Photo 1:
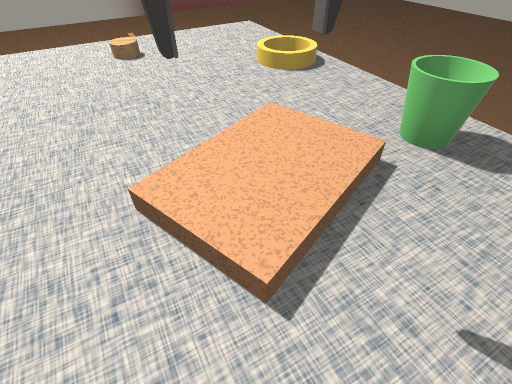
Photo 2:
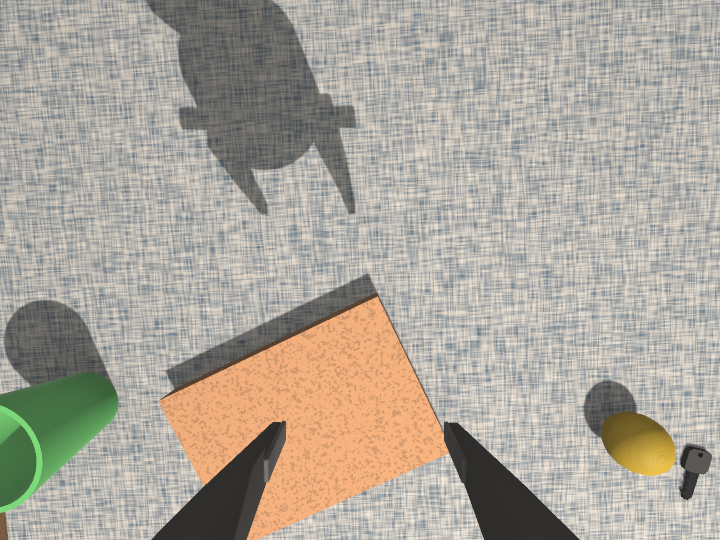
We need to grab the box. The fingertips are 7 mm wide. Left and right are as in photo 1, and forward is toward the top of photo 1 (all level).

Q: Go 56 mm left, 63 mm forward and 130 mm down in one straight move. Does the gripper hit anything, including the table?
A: Yes
